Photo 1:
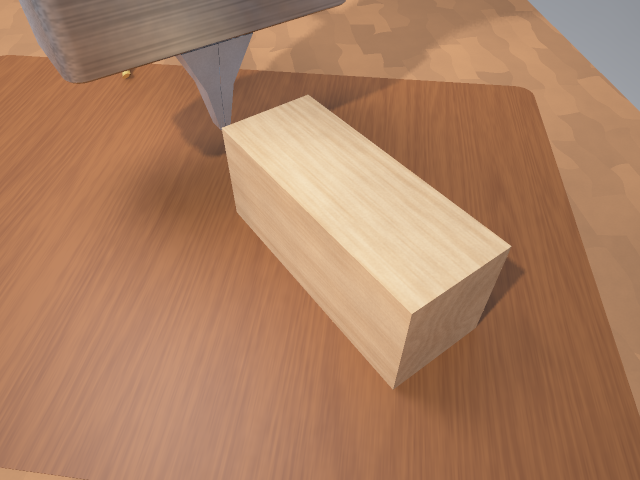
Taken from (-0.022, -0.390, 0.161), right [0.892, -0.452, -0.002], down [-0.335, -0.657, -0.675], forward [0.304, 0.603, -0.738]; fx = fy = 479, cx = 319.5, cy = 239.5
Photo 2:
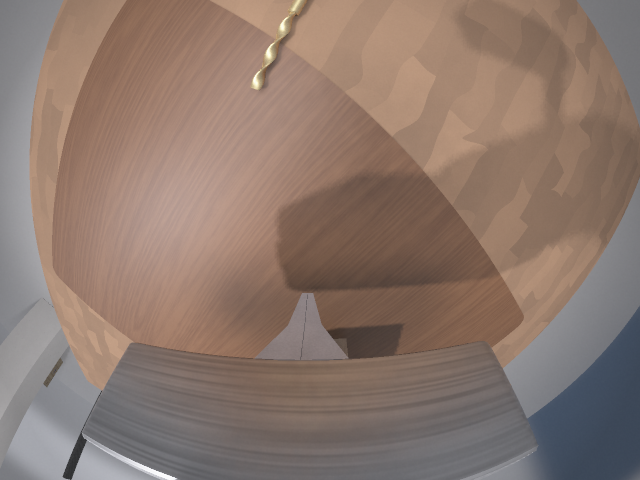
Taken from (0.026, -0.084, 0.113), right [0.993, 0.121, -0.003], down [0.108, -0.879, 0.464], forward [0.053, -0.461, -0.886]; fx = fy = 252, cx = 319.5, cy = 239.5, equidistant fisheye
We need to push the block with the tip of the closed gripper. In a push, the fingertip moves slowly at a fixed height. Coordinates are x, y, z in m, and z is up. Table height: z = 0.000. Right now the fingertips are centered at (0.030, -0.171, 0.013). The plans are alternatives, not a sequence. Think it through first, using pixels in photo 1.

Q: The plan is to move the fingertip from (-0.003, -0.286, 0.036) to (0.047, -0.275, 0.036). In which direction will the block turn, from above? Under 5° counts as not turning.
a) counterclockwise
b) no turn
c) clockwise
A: Center of mass: (345, 225)
Path: (229, 270) to (347, 203)
The line of the push goes through the center of mass.
That leaves almost no lever to turn it.
Answer: b

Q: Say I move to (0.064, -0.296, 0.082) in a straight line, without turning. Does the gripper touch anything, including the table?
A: Path of the gripper's tip: (222, 125) to (436, 114)
Height above the table: 0.013 m to 0.082 m
After 0.051 m, a finger hits the block at (284, 104).
Answer: Yes.

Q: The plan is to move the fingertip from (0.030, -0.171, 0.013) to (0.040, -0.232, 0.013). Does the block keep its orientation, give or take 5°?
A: Center of mass: (345, 225)
Path: (222, 125) to (285, 188)
Looking along the push, its line passes 0.001 m right of the center of mass.
That leaves almost no lever to turn it.
Answer: Yes.

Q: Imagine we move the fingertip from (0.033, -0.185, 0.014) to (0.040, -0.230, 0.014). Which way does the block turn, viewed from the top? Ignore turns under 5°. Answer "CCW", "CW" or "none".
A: Center of mass: (345, 225)
Path: (237, 137) to (284, 183)
The line of the push goes through the center of mass.
That leaves almost no lever to turn it.
Answer: none

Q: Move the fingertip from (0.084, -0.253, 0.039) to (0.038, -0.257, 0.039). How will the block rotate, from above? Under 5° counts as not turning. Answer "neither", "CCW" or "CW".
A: Center of mass: (345, 225)
Path: (396, 140) to (304, 177)
Looking along the push, its line passes 0.019 m right of the center of mass.
Pushing on the right turns it counterclockwise.
Answer: CCW

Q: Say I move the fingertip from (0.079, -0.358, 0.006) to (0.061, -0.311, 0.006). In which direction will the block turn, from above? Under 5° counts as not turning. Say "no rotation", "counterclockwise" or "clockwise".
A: Center of mass: (345, 225)
Path: (541, 388) to (420, 305)
Looking along the push, its line passes 0.001 m right of the center of mass.
That leaves almost no lever to turn it.
Answer: no rotation

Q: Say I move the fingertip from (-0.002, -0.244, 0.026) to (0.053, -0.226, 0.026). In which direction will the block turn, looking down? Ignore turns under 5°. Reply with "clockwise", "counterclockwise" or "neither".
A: Center of mass: (345, 225)
Path: (202, 212) to (304, 151)
Looking along the push, its line passes 0.045 m left of the center of mass.
Pushing on the left turns it clockwise.
Answer: clockwise

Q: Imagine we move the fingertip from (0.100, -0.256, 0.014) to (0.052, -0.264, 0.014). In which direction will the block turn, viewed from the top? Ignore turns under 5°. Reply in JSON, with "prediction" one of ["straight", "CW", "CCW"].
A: Center of mass: (345, 225)
Path: (423, 178) to (341, 221)
Looking along the push, its line passes 0.010 m right of the center of mass.
Pushing on the right turns it counterclockwise.
Answer: {"prediction": "CCW"}
